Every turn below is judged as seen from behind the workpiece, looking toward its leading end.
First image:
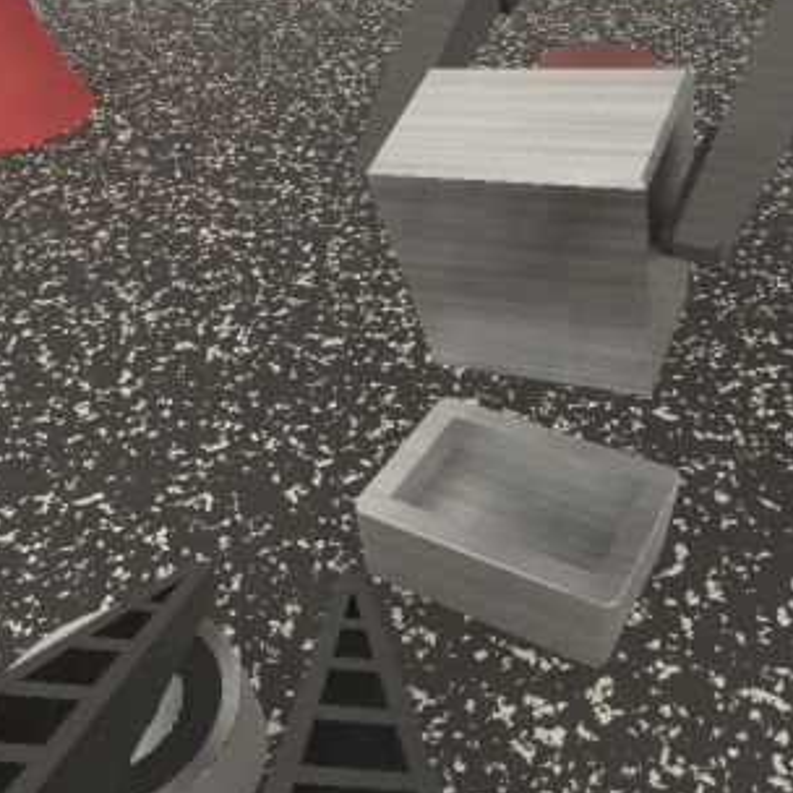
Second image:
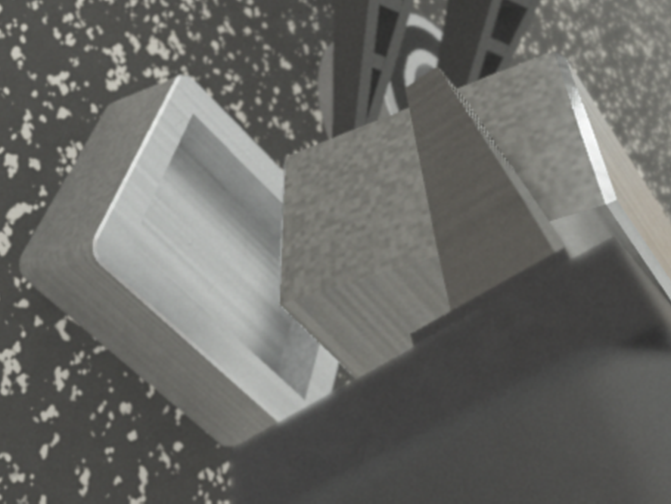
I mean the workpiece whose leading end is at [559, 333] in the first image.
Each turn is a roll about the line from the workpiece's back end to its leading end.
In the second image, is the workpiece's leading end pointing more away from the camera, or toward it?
Away
